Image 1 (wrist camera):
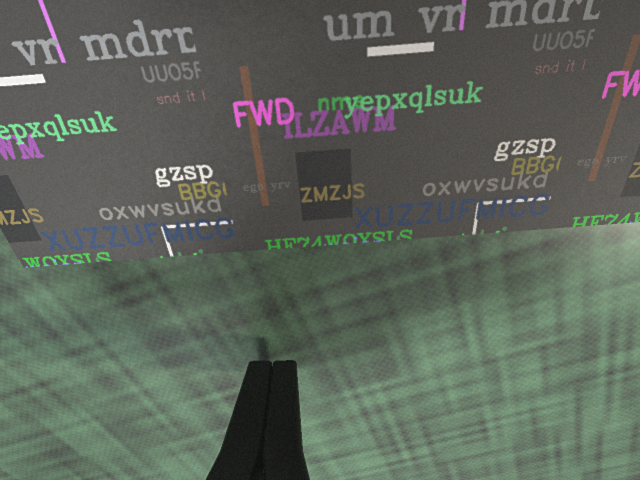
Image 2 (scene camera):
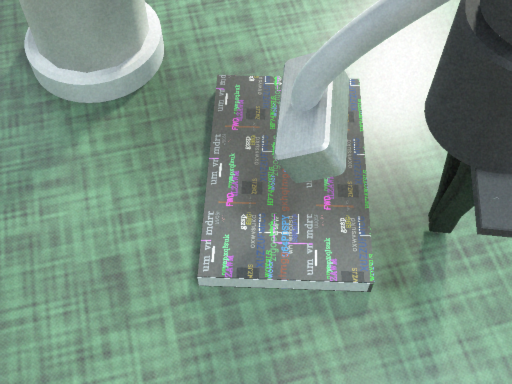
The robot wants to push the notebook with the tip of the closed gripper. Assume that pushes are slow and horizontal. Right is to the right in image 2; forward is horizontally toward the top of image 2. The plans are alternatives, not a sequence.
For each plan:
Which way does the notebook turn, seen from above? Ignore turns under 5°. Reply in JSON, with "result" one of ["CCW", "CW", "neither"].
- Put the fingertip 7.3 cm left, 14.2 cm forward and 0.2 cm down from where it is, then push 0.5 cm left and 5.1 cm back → {"result": "neither"}
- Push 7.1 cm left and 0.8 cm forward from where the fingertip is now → {"result": "CW"}
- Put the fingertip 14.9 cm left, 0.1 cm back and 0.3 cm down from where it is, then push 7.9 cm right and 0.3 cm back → {"result": "CCW"}
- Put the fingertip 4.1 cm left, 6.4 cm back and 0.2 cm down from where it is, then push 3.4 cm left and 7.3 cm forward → {"result": "neither"}
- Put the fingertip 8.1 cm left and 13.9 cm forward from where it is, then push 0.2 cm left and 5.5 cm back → {"result": "neither"}
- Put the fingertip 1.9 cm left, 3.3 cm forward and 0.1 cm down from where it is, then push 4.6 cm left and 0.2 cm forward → {"result": "neither"}
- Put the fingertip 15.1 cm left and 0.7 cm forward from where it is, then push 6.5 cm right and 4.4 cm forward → {"result": "CW"}
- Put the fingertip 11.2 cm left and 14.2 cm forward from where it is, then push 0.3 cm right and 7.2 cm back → {"result": "CCW"}
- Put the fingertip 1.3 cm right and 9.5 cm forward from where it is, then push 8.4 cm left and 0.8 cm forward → {"result": "CCW"}
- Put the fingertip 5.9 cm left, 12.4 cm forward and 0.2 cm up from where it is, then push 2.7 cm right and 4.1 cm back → {"result": "CW"}
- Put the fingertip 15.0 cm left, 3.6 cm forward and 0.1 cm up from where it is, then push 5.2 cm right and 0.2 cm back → {"result": "neither"}
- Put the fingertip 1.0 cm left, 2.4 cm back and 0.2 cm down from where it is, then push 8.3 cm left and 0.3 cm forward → {"result": "CW"}
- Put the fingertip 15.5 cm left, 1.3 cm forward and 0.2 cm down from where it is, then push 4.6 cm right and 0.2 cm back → {"result": "CCW"}
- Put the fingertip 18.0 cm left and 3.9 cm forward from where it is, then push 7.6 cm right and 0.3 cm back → {"result": "neither"}
